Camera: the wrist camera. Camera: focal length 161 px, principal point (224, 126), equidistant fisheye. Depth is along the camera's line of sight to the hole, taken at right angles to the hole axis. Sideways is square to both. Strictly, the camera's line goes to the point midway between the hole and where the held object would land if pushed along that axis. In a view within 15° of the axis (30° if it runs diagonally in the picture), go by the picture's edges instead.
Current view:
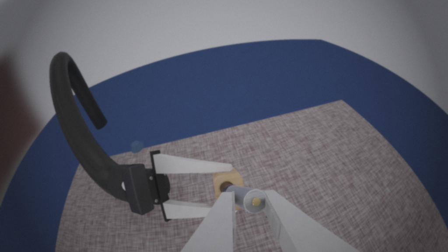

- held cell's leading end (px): (230, 192)
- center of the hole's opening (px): (227, 188)
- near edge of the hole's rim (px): (224, 182)
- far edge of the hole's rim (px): (229, 194)
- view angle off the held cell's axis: 17°
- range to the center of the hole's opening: 17.0 cm
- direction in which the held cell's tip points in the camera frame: [-0.24, 0.28, 0.93]
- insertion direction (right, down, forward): [-0.09, 0.09, 0.99]
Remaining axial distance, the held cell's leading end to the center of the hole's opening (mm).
Unclear from this far: about 22 to 40 mm. A closer look would settle it.
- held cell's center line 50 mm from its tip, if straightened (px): (242, 220)
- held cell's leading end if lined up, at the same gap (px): (231, 199)
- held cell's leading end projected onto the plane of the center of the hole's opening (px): (226, 182)
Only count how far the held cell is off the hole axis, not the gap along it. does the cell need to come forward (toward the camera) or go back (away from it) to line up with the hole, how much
back, 6.1 mm
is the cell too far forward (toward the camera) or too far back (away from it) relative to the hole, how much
too far forward, 6.1 mm
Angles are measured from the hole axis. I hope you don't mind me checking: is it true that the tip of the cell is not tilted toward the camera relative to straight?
Yes
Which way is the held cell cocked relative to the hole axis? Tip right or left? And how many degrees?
left, 12°
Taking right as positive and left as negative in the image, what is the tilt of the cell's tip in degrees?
-12°
